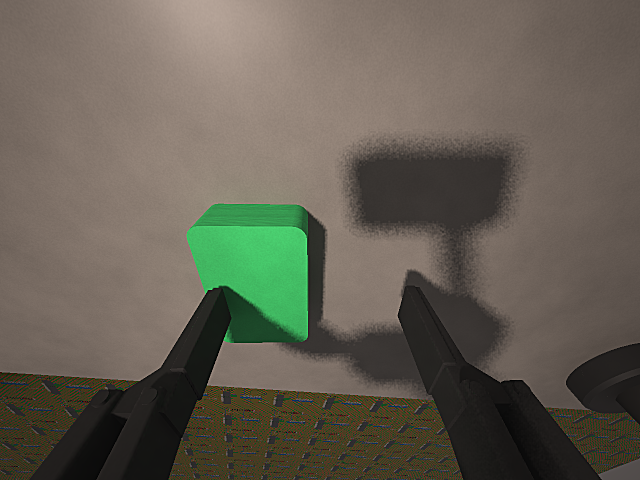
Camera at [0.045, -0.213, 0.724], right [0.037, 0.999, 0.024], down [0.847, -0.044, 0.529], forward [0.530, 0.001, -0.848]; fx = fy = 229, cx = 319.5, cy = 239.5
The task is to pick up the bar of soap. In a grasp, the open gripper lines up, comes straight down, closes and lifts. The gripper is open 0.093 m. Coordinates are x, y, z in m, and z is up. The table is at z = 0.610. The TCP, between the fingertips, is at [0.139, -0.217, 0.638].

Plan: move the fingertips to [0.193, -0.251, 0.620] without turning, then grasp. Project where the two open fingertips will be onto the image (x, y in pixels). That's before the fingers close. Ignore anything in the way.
[207, 339] and [335, 337]

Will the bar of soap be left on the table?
Yes

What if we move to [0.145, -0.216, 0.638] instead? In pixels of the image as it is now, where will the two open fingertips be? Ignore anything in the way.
[232, 311] and [400, 309]

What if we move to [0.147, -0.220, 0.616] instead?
[238, 287] and [384, 285]

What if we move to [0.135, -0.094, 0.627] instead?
[451, 275] and [610, 273]
